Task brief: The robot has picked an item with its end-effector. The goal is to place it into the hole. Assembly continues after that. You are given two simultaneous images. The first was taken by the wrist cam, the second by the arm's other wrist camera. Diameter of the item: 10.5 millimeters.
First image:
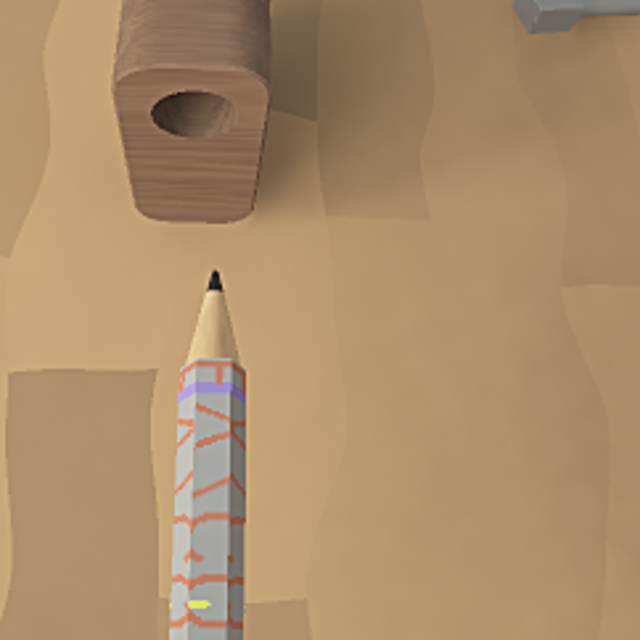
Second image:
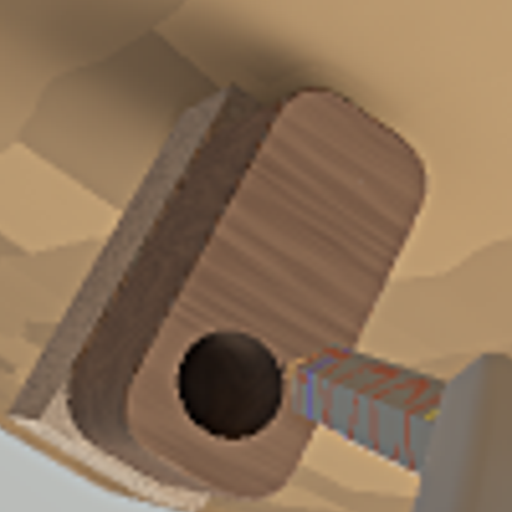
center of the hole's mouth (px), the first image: [195, 115]
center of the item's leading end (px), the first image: [215, 271]
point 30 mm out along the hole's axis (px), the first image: [188, 263]
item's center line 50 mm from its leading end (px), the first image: [208, 572]
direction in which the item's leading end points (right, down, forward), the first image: [0.03, -0.91, 0.41]
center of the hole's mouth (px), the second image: [231, 384]
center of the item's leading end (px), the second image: [286, 367]
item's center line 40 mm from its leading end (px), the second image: [407, 419]
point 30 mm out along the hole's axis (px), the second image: [313, 383]
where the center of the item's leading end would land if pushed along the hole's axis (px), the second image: [204, 370]
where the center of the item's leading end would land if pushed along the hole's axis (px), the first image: [219, 115]
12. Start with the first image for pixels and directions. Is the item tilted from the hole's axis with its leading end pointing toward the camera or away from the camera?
away
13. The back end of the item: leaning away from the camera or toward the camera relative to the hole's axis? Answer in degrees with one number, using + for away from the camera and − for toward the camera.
-11
